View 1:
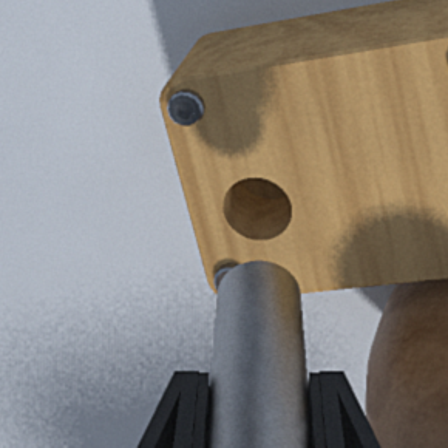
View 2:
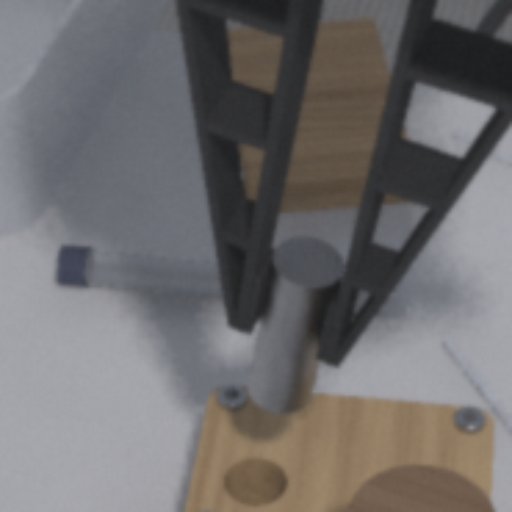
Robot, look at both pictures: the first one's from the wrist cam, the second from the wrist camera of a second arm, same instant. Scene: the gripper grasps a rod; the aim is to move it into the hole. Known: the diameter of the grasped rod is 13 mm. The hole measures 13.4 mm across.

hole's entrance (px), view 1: [257, 209]
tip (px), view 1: [259, 297]
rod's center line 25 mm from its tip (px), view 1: [259, 427]
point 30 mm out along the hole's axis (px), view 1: [227, 310]
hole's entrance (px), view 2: [255, 481]
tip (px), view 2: [280, 388]
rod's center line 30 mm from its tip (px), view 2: [303, 283]
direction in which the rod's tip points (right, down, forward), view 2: [-0.08, 0.64, 0.77]
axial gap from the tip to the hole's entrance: 28.3 mm
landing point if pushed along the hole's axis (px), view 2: [279, 482]
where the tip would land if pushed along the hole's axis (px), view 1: [281, 203]

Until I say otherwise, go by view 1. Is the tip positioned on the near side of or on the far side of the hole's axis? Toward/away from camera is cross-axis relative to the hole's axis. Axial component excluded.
near side

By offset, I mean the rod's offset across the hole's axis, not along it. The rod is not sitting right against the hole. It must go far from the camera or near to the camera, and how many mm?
Far from the camera, by 2.7 mm.

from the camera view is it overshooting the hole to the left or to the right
to the right

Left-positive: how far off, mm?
-4.2 mm

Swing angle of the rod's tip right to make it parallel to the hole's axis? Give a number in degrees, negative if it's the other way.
9

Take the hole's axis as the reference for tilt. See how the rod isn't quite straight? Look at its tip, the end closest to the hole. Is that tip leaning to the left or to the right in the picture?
Left

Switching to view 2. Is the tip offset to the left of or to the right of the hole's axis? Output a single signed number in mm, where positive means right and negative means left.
5.0

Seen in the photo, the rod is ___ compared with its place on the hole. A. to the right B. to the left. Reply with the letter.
A
